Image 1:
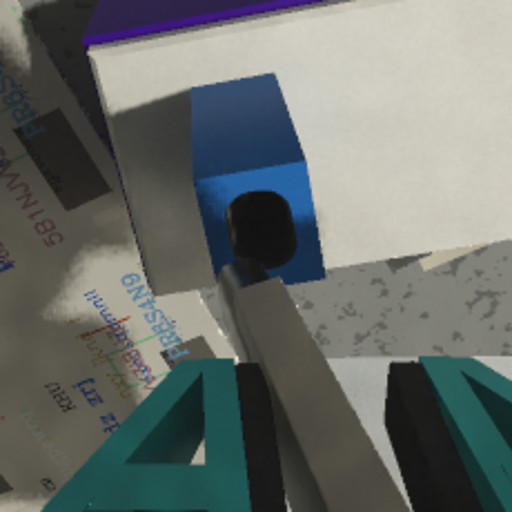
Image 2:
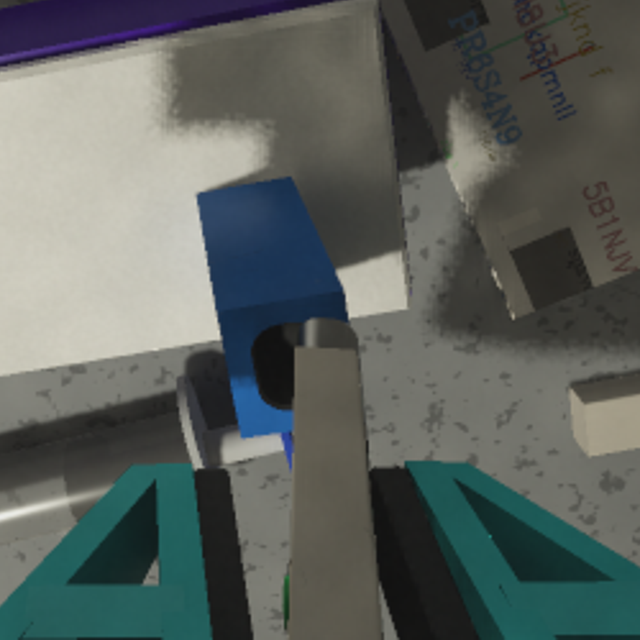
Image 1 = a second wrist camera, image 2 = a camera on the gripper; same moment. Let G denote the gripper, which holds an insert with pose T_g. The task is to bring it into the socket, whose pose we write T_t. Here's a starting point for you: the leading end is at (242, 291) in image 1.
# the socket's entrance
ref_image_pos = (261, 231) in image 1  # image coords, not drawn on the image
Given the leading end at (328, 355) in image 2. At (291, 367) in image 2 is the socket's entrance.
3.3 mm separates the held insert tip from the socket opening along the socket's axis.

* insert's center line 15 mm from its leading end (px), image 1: (311, 441)
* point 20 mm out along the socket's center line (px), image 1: (299, 434)
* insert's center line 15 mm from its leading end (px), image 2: (335, 536)
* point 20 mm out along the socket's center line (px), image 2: (365, 617)
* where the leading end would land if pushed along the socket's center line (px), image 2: (318, 327)
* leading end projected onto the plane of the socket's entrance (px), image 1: (239, 266)
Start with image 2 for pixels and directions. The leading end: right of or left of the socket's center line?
right
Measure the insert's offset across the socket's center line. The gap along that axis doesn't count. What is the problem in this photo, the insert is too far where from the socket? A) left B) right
B
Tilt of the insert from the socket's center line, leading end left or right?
right
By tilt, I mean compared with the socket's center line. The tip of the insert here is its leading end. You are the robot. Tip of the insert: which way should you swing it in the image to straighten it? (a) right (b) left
b
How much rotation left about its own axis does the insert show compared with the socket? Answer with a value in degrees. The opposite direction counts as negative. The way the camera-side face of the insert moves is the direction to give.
-3
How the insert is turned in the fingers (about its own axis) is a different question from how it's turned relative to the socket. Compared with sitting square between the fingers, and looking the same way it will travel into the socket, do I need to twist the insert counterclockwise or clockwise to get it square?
clockwise
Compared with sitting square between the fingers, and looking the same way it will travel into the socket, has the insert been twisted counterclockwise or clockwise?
counterclockwise
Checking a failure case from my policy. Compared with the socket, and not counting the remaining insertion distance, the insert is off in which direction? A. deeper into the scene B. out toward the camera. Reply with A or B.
B
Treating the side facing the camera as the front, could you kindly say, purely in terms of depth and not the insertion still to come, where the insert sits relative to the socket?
In front of it
